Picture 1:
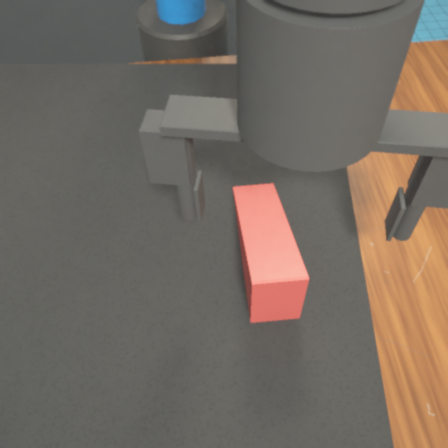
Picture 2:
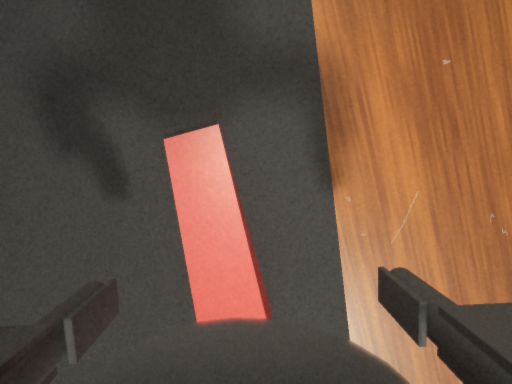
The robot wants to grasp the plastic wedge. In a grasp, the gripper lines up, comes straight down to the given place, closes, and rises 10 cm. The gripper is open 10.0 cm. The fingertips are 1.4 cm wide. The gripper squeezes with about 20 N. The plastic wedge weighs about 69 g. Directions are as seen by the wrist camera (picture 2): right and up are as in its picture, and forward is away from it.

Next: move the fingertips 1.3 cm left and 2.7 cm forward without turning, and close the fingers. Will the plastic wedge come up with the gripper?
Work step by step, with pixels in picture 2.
Open fingertips: (117, 275) and (326, 265)
Their height above the table: 2.2 cm
Way in: clear.
The fingers overlap it by 1.4 cm from their tips.
Width at the pads: 3.2 cm
Once gripped, the pads press on it about 10° from head-on.
Weight: about 69 g
Center of mass: (224, 262), 0.2 cm horizontally from the middle of where it's gripped
The pads can hold that.
Answer: Yes

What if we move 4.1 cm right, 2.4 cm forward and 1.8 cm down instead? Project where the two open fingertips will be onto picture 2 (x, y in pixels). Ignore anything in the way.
(231, 316) and (444, 306)

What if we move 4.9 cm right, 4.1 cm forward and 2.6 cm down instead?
(248, 317) and (437, 308)

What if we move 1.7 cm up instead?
(118, 250) and (377, 238)
